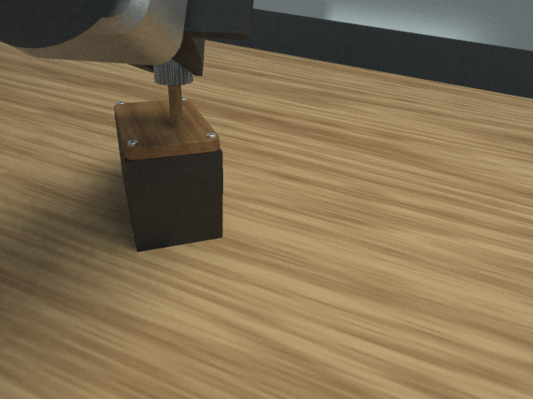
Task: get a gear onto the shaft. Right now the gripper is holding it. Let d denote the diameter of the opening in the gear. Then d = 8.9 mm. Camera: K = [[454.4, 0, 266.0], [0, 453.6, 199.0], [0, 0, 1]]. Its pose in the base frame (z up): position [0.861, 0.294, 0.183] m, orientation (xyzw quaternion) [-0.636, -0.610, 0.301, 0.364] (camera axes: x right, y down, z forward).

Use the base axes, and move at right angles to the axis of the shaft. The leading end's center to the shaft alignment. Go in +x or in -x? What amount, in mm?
Can't tell exactly from this view: probably between 4.0 mm -x and 7.0 mm +x. A closer look or another angle would help.
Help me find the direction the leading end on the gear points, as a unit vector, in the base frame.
[0.12, 0.04, -0.99]
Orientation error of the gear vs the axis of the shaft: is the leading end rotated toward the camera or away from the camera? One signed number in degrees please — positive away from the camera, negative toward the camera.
0
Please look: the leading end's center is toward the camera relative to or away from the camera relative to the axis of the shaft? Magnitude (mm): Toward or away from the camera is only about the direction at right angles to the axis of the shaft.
Hard to tell from this view: somewhere between 9.0 mm toward and 4.0 mm away. A closer look or another angle would help.
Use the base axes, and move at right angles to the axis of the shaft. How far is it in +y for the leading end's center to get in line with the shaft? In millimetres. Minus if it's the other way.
0.0
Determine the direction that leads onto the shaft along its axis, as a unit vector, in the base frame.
[0.12, 0.03, -0.99]
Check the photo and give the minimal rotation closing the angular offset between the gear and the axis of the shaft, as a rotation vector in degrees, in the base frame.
[0, 0, 0]
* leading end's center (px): (174, 81)
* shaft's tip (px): (174, 84)
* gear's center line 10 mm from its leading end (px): (172, 65)
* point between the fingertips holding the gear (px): (178, 69)
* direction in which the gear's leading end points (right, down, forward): [-0.02, 0.89, 0.45]
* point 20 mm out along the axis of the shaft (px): (172, 52)
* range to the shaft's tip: 30.5 cm
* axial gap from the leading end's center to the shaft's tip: 2.2 mm
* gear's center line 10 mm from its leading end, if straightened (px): (172, 65)
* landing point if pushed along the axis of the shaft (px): (174, 84)
